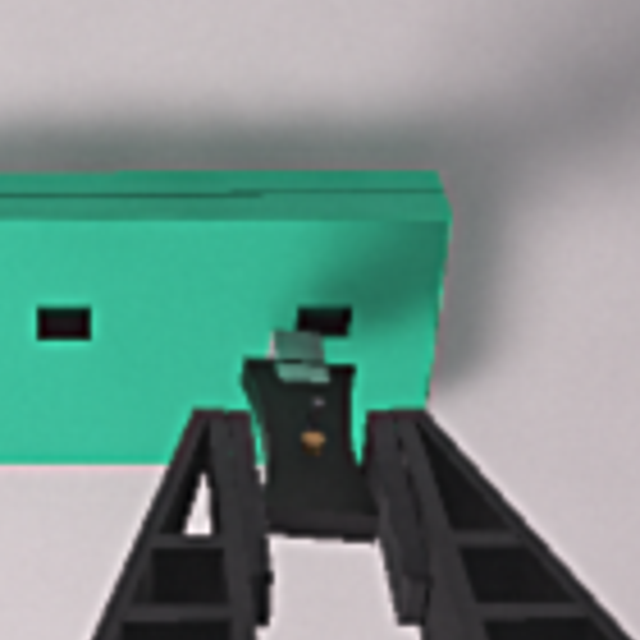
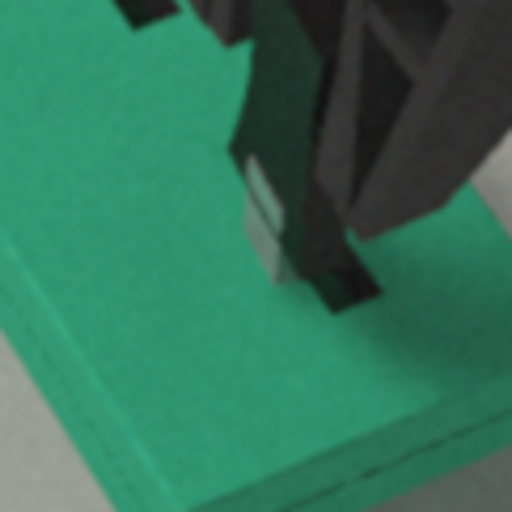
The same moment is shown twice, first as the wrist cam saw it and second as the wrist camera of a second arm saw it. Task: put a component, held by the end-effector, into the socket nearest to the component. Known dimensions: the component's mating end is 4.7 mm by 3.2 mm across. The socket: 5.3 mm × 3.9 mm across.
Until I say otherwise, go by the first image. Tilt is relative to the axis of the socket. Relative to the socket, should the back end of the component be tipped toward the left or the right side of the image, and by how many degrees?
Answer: Toward the right side, 2 degrees

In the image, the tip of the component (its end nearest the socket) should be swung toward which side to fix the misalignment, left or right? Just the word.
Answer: left

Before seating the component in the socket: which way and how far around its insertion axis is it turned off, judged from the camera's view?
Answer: clockwise 6°

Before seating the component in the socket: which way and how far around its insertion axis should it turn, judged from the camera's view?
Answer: counterclockwise 6°

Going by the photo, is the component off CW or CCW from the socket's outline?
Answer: It's off 6° CW.

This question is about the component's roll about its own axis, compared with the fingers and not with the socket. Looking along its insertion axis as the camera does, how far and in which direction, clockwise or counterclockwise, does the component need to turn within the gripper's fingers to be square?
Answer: It needs to turn 6° counterclockwise in the fingers.

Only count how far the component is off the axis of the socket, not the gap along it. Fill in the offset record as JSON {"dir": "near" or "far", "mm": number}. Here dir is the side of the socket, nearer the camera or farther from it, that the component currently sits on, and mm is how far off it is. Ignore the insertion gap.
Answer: {"dir": "far", "mm": 1.6}

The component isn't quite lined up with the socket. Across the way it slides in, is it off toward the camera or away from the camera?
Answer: away

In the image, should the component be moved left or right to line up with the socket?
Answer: Right

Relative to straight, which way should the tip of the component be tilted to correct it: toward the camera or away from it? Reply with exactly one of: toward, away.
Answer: away
